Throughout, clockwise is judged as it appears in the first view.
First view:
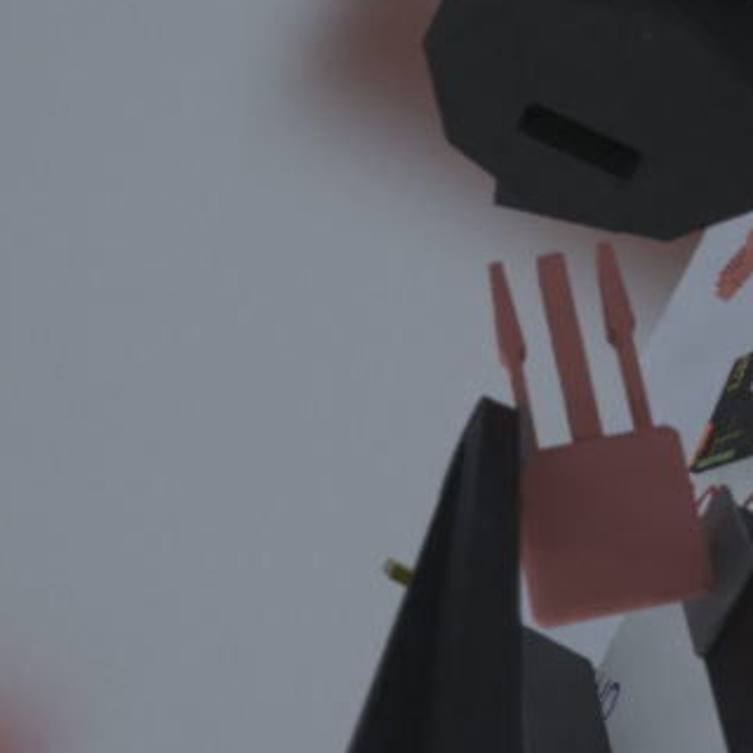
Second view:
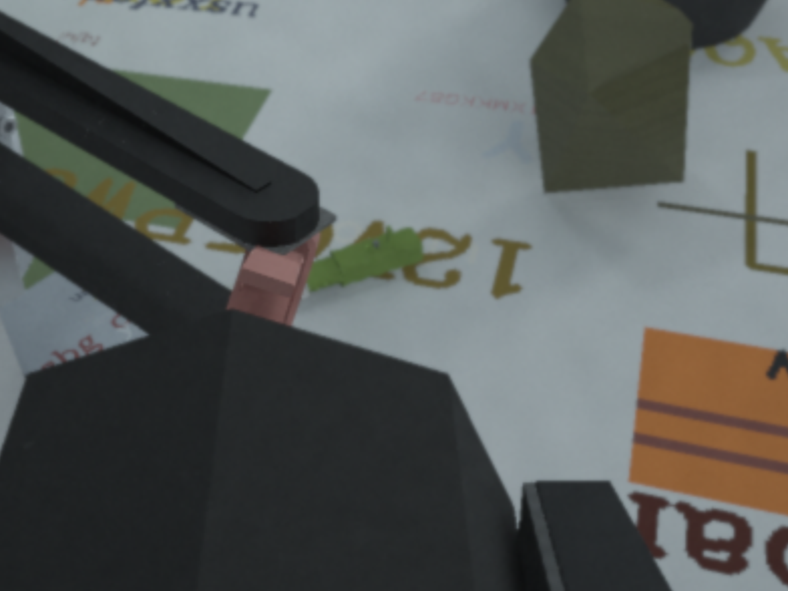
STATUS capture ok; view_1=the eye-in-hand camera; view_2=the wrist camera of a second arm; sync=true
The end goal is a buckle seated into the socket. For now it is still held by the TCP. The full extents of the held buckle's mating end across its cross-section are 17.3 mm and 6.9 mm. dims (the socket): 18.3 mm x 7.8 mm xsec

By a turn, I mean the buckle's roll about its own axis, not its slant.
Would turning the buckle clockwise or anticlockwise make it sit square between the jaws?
Clockwise
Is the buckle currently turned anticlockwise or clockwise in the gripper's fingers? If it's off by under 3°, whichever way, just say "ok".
Anticlockwise
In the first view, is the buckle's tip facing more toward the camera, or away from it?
Away
